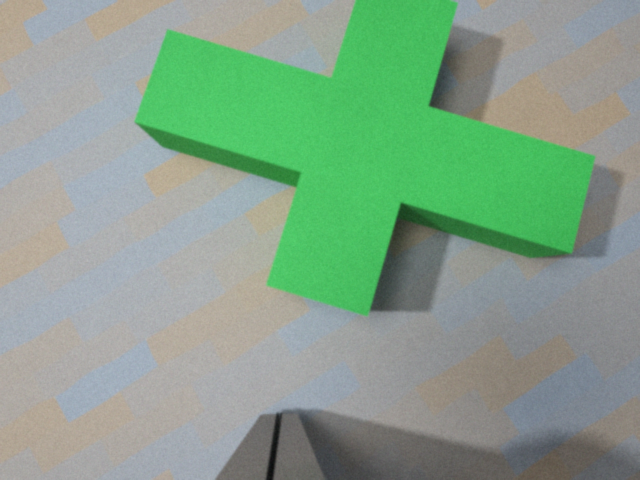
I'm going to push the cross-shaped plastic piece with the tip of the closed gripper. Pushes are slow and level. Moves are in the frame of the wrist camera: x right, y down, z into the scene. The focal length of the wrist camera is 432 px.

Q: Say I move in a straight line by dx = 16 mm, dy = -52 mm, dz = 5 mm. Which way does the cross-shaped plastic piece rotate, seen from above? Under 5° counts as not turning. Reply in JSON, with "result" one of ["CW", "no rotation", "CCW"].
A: {"result": "no rotation"}
